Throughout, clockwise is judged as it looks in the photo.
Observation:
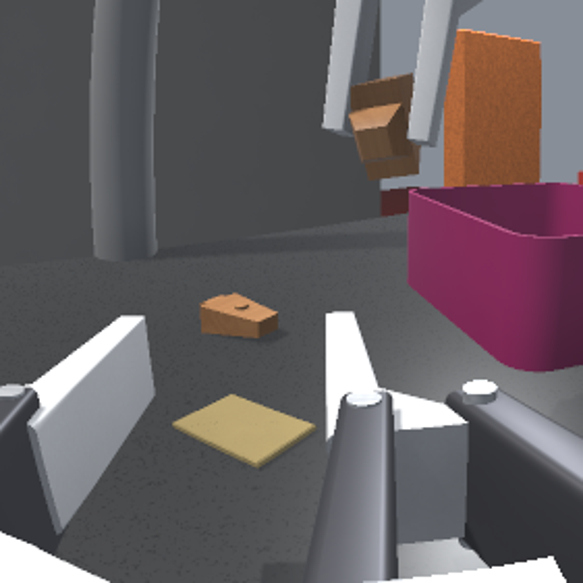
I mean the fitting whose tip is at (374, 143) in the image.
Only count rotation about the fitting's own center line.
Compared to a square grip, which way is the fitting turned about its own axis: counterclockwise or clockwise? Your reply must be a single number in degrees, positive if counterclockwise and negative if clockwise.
15.7
